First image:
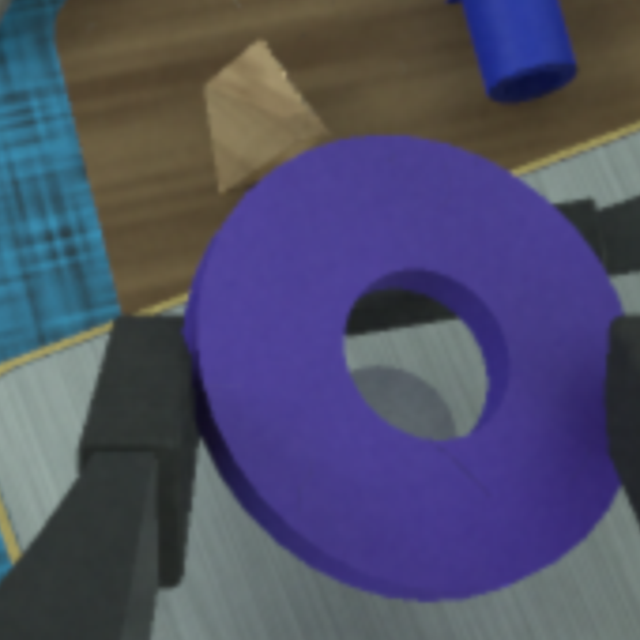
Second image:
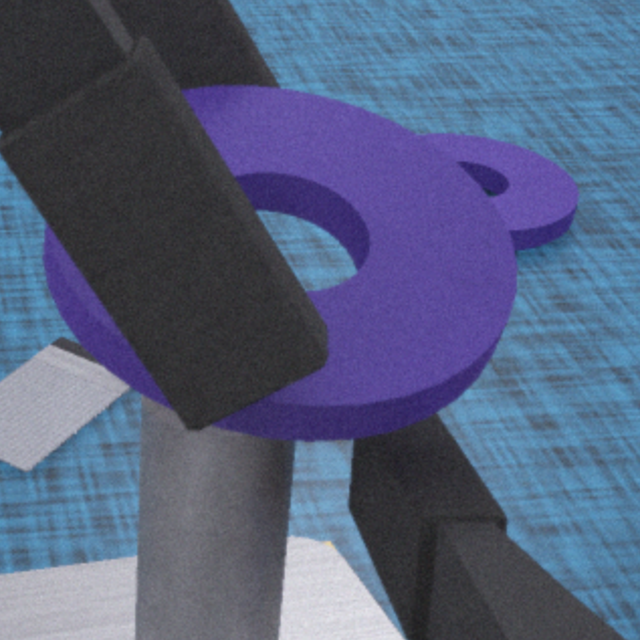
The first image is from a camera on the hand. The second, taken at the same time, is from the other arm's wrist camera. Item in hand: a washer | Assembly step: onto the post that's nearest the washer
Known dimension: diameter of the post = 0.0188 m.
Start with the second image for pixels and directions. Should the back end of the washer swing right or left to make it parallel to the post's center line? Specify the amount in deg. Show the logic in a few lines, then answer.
Leading end at (272, 268)
10 mm back along its center line: (290, 199)
If it were straight, that would be at (278, 182)
The difference has a component of 12.3 px right
At about 9.33 px/mm, that's 12.3 / 9.33 = 1.3 mm
Its back end leans asin(1.3 / 10) = 7° that way, so its leading end points left
Answer: 7° left
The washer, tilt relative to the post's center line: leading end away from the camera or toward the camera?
away
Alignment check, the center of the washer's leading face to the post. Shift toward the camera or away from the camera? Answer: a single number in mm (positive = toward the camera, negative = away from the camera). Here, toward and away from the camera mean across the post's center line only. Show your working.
Leading end at (272, 268), post at (220, 398)
Gap along the axis ≈ 17.9 mm
Pushed straight on, it lands at (261, 409)
Its miss has a component of 8.3 px toward the camera
Scale that way ≈ 3.86 px/mm
Offset = 8.3 / 3.86 = 2.2 mm
Answer: -2.2
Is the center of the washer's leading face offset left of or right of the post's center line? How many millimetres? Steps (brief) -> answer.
Leading end at (272, 268), post at (220, 398)
Gap along the axis ≈ 17.9 mm
Pushed straight on, it lands at (261, 409)
Its miss has a component of 42.4 px right
Scale that way ≈ 8.47 px/mm
Offset = 42.4 / 8.47 = 5.0 mm
Answer: 5.0 mm right
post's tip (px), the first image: (379, 442)
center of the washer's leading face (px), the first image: (407, 370)
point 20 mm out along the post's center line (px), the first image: (389, 411)
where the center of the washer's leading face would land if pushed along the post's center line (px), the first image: (396, 401)
